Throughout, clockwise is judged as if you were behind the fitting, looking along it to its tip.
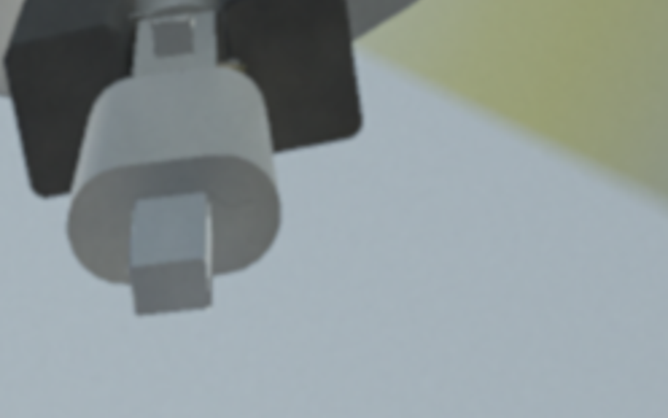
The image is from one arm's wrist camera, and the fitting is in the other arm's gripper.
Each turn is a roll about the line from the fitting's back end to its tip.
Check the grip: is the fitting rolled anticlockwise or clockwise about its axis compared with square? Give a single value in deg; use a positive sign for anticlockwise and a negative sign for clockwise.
4
